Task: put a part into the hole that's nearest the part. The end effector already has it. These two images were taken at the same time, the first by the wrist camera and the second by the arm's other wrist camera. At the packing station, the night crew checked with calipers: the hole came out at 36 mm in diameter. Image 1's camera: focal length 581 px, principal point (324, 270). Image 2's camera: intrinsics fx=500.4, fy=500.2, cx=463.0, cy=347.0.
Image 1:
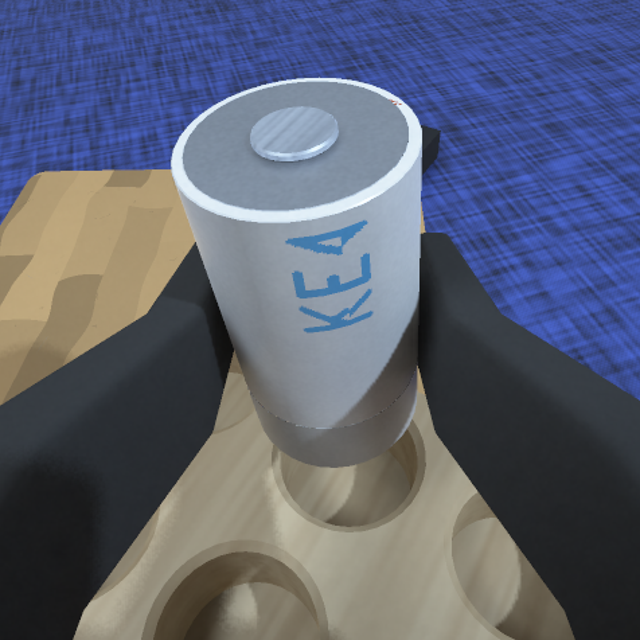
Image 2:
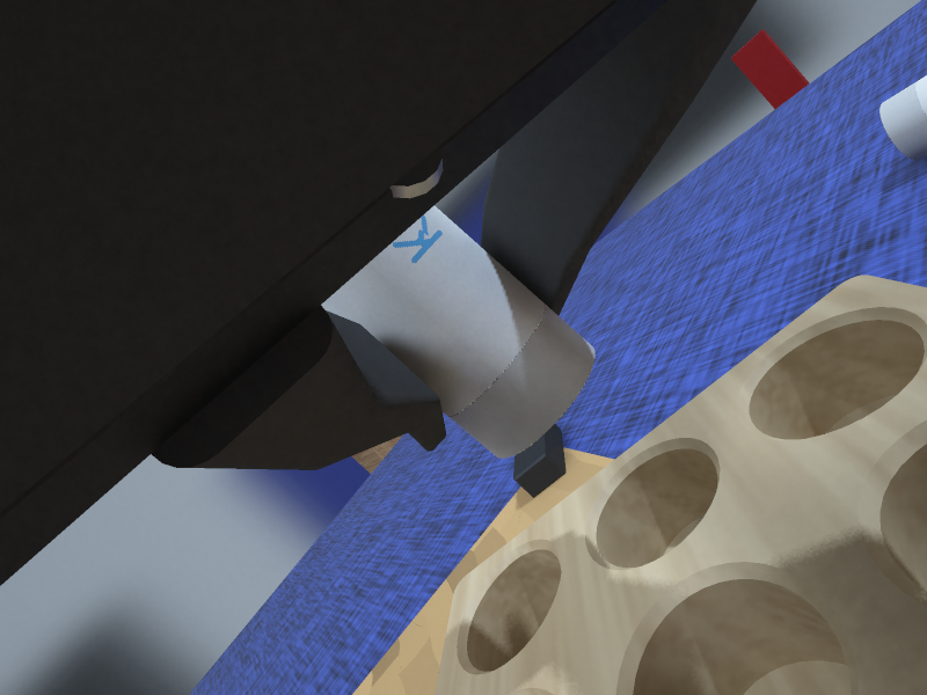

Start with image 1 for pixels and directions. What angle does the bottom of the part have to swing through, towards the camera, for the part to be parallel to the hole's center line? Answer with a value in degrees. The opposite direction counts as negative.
0
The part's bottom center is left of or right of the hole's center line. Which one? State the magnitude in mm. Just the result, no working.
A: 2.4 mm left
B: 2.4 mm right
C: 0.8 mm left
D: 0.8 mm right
A
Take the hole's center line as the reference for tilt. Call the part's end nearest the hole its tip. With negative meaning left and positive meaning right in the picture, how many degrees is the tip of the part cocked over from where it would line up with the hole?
4°
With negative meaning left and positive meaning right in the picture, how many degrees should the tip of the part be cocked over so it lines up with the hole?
-4°
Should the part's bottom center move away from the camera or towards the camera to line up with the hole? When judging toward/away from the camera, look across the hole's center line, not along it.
away
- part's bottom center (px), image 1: (335, 392)
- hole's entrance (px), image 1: (348, 453)
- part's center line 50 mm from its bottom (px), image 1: (305, 202)
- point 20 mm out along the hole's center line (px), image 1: (347, 413)
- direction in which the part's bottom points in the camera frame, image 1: [0.10, 0.70, 0.71]
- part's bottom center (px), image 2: (543, 400)
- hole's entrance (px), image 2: (646, 498)
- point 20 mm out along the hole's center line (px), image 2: (591, 444)
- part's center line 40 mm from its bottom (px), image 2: (408, 284)
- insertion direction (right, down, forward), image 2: [0.71, 0.69, 0.11]
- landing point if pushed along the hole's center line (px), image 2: (656, 511)
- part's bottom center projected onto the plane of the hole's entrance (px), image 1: (339, 474)
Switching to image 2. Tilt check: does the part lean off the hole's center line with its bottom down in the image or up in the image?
up
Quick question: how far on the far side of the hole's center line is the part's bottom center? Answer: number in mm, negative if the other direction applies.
-6.2
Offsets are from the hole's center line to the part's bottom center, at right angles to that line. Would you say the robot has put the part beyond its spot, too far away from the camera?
No
